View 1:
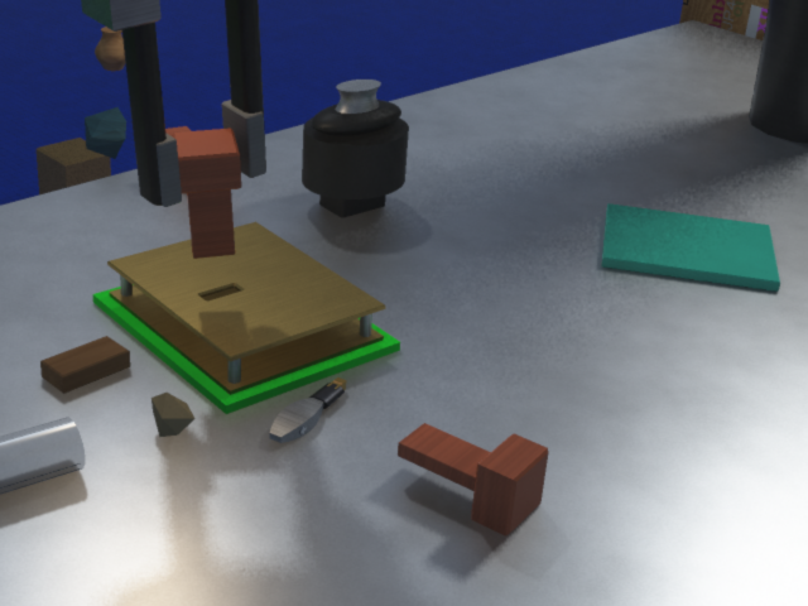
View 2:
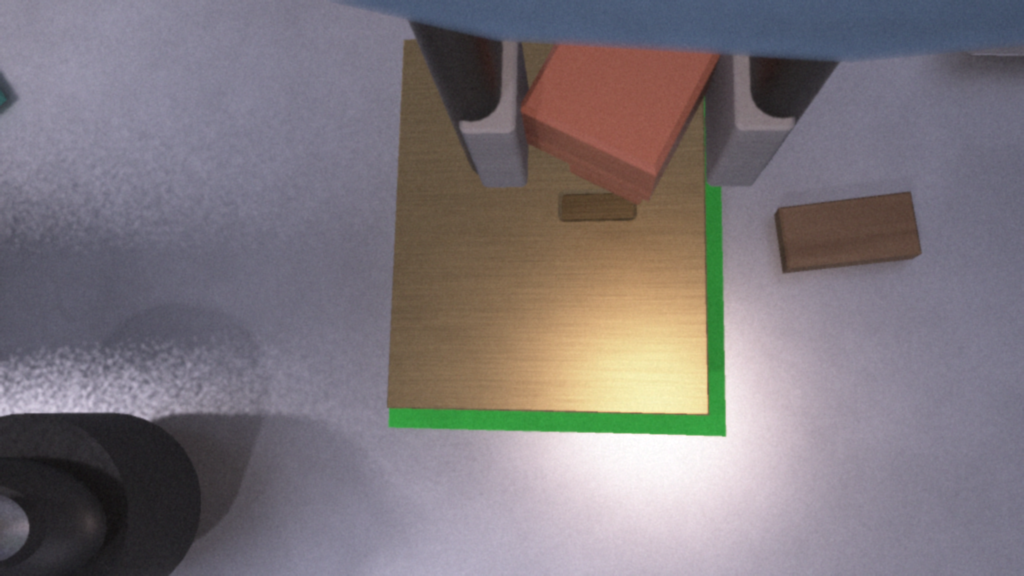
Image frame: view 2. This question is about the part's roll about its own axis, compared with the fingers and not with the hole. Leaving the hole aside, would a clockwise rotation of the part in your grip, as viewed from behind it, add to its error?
Yes
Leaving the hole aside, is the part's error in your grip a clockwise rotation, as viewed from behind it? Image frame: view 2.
Yes
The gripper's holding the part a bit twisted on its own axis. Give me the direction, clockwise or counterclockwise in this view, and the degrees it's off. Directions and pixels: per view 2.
Clockwise, 27°
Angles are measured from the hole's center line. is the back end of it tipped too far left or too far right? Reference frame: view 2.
right
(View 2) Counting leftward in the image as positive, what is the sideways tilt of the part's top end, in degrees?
-5°
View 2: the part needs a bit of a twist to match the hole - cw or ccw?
ccw
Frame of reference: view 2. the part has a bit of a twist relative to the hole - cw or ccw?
cw
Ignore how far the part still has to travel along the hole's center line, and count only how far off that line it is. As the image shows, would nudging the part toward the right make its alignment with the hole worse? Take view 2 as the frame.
Yes
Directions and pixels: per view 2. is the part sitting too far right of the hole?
yes
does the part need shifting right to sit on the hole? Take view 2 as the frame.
no
